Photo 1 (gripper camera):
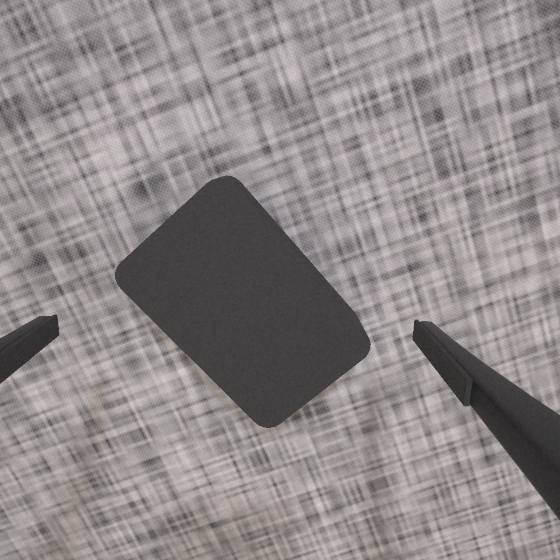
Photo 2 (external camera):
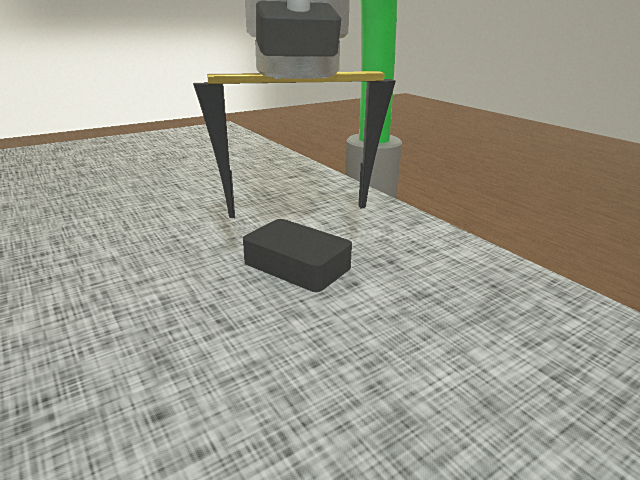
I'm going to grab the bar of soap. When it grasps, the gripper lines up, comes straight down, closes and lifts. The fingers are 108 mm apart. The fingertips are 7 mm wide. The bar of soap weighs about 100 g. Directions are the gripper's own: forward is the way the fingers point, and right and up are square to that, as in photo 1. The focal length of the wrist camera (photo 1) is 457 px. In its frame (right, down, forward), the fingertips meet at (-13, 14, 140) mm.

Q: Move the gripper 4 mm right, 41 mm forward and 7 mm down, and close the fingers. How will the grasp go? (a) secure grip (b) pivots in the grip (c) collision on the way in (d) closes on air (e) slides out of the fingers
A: a
